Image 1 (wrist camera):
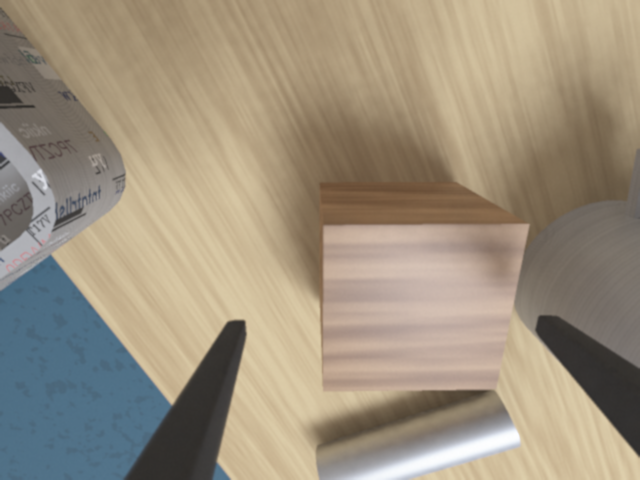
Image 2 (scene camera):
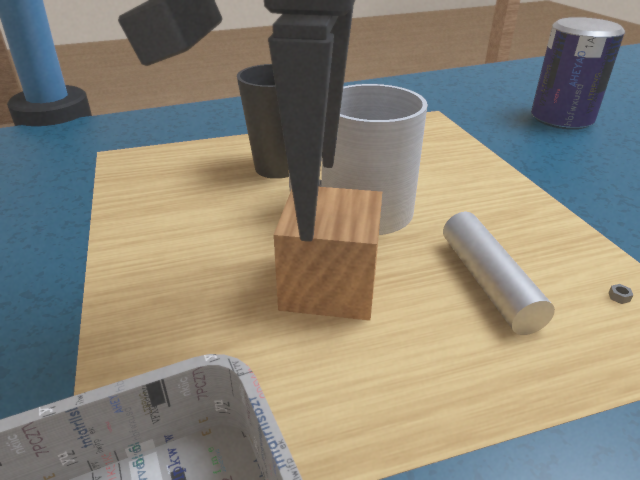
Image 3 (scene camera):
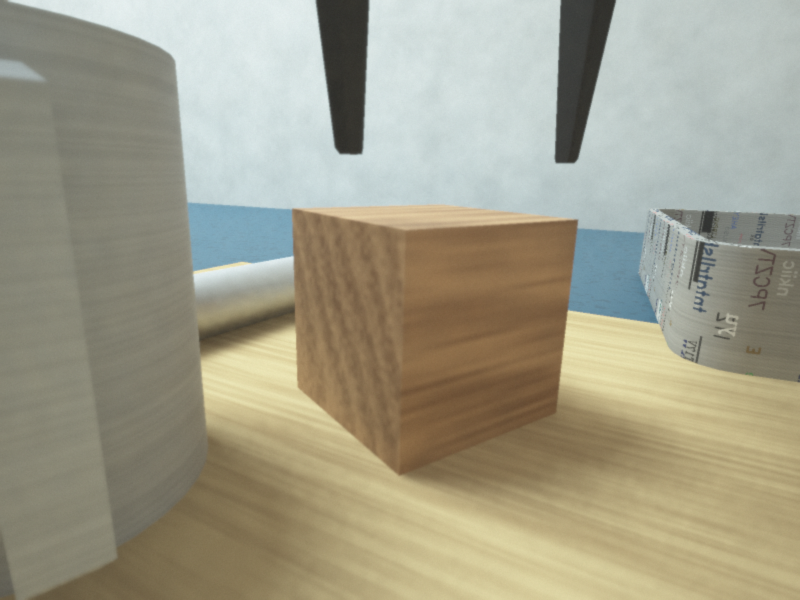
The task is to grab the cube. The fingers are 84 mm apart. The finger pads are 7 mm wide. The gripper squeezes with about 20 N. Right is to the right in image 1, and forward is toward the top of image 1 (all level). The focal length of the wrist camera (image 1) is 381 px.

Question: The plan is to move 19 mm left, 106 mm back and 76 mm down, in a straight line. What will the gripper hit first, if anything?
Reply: The cube
